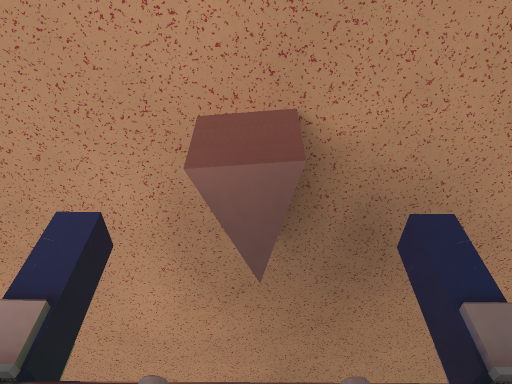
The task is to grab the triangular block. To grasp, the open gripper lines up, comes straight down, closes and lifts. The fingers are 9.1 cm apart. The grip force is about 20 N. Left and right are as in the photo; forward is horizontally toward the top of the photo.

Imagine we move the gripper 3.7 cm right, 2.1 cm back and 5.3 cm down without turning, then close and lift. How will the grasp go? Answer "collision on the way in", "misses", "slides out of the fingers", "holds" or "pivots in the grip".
collision on the way in

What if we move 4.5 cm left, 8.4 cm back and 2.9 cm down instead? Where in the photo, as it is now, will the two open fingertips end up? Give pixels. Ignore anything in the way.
(82, 297) and (255, 298)

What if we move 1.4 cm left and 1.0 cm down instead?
(76, 205) and (351, 206)

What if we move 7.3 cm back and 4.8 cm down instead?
(172, 256) and (339, 257)

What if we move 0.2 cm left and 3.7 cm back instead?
(129, 295) and (370, 296)

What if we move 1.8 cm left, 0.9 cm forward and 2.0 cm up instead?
(0, 257) and (363, 260)

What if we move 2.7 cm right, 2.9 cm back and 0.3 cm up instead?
(204, 289) and (459, 291)

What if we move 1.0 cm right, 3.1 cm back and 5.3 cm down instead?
(181, 190) and (370, 192)

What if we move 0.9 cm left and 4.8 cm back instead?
(119, 311) and (347, 312)
